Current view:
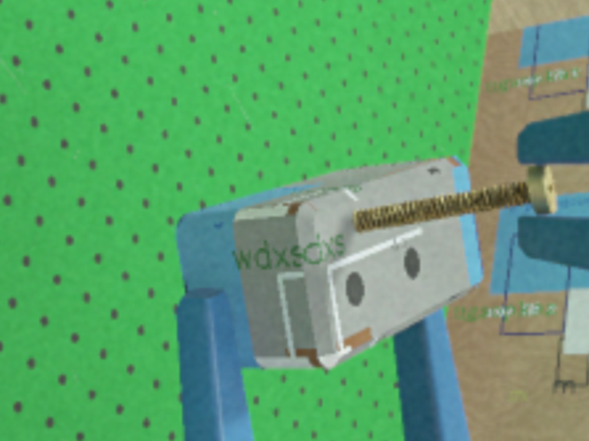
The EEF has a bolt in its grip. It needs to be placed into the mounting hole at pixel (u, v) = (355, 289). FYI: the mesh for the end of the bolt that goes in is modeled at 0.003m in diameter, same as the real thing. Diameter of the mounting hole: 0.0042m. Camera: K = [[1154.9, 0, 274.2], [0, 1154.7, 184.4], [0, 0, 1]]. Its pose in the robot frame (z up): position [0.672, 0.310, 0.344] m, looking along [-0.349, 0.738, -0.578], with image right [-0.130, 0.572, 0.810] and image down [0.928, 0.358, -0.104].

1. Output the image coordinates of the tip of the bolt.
(356, 222)
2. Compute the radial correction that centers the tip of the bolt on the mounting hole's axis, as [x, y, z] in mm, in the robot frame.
[7.5, 2.6, -0.1]
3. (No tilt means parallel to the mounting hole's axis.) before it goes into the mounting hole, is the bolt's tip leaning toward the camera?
yes
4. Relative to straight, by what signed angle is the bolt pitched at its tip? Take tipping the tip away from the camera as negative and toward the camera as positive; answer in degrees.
+13°
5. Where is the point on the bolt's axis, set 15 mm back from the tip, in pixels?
(478, 200)
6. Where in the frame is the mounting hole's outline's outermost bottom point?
(356, 306)
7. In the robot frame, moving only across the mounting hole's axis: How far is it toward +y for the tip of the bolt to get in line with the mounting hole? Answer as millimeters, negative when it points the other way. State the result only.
+3
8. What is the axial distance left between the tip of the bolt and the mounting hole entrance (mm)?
1
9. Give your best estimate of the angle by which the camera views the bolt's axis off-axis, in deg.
72
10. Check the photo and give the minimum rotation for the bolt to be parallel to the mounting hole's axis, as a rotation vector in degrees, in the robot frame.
[10, 9, 0]
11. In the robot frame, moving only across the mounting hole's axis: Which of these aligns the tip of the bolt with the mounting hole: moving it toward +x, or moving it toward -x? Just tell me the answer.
+x
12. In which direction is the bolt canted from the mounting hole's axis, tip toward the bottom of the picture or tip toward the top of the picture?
Down
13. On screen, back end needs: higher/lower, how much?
Lower, 5°
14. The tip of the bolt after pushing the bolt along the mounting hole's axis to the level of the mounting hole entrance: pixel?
(350, 222)
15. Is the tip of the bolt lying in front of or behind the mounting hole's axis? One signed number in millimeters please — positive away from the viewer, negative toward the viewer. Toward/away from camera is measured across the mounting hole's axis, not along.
0
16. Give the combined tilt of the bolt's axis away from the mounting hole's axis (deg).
14
